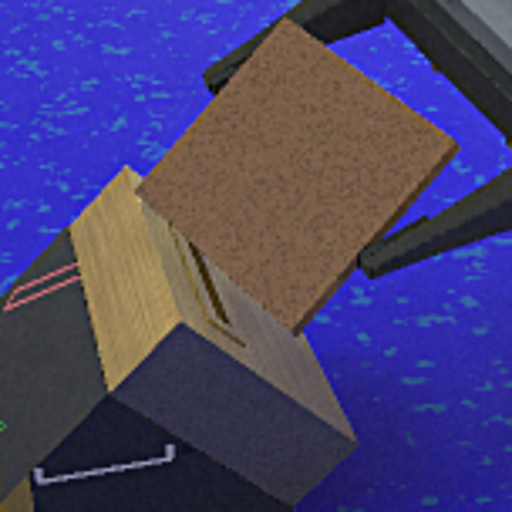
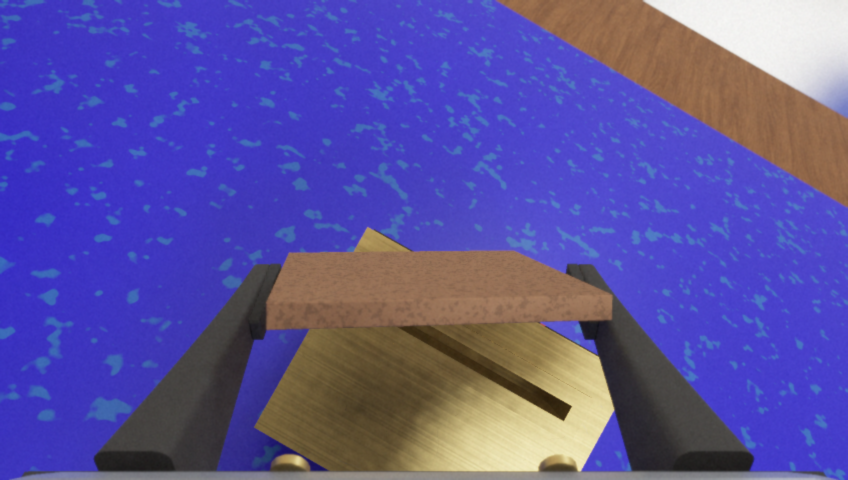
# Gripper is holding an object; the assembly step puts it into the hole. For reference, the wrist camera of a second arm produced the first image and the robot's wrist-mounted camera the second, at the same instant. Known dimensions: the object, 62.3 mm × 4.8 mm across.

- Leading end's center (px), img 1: (211, 261)
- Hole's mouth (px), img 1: (200, 264)
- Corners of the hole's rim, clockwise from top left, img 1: (174, 209), (186, 218), (231, 327), (217, 317)
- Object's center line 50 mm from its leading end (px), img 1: (341, 112)
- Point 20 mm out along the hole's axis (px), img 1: (249, 214)
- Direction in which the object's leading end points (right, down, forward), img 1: [-0.66, 0.75, 0.01]
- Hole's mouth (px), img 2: (474, 361)
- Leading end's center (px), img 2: (404, 259)
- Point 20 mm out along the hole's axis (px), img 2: (481, 373)
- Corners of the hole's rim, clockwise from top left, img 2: (386, 300), (572, 406), (563, 421), (377, 316)
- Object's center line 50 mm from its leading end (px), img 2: (436, 298)
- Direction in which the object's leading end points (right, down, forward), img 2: [-0.16, -0.12, 0.98]
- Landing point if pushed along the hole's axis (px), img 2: (405, 259)
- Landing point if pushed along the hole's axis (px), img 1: (181, 293)
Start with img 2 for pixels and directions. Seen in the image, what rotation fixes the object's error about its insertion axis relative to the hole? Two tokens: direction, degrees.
clockwise 29
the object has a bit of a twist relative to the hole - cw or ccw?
ccw
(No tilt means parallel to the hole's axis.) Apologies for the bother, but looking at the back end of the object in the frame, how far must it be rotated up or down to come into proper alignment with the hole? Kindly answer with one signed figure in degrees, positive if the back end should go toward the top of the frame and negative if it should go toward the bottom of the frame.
+9°
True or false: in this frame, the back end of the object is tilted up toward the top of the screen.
False
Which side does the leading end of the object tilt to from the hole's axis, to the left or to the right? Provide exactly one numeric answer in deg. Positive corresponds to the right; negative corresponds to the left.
-9
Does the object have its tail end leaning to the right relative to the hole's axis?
Yes
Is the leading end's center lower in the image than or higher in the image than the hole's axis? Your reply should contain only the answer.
Higher
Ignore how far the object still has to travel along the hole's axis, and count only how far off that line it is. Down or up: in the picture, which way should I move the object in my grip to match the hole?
down
